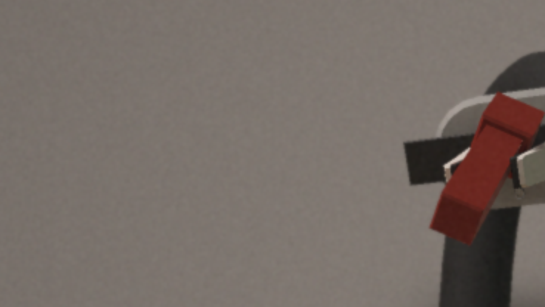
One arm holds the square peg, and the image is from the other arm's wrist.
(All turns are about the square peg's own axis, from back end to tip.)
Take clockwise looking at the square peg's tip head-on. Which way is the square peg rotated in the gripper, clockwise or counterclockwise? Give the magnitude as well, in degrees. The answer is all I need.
clockwise, 31°
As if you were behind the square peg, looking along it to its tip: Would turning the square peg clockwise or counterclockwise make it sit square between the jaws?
clockwise
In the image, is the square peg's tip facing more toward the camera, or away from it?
toward
